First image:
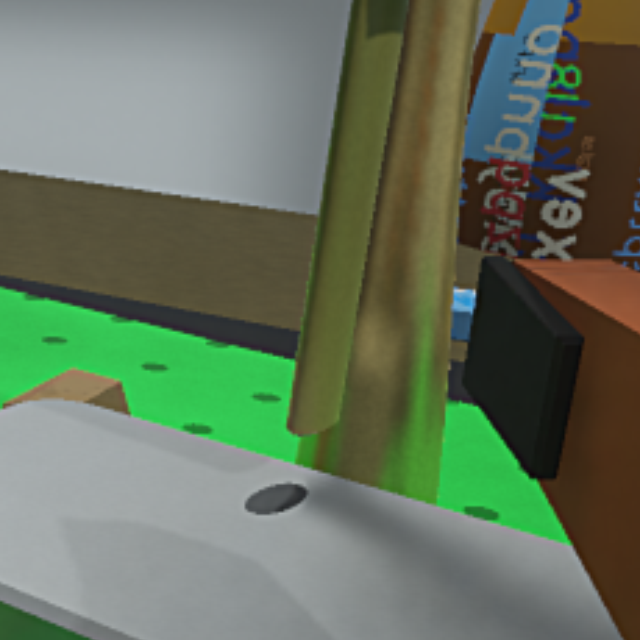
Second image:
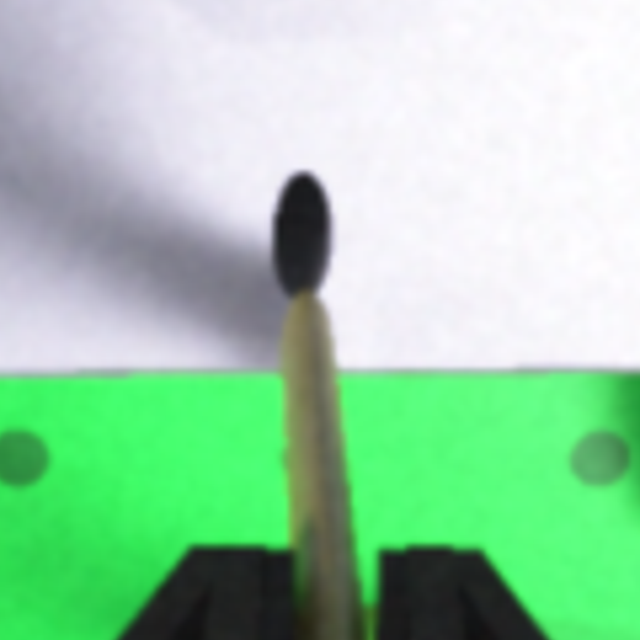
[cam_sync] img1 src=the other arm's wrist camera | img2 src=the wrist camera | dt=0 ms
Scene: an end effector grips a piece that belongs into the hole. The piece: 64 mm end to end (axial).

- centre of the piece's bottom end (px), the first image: (312, 425)
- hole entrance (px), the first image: (276, 498)
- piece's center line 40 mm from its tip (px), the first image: (374, 41)
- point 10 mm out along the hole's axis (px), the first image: (287, 407)
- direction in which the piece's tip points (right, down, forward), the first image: [-0.08, 0.95, 0.31]
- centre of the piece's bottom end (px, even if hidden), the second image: (307, 351)
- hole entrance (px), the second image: (302, 237)
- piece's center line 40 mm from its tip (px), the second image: (325, 577)
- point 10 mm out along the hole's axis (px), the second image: (309, 277)
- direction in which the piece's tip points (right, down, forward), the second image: [-0.05, -0.32, 0.95]
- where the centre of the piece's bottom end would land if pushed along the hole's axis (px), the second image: (303, 324)
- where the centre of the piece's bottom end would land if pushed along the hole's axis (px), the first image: (304, 480)
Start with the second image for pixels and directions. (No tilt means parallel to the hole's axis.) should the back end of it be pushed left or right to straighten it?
right
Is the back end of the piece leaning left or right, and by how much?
Left, 2°
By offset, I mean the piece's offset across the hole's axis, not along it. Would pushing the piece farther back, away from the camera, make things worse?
Yes
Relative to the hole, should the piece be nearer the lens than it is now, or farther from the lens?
Nearer
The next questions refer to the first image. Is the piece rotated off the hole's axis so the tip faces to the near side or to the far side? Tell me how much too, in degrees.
far side, 1°
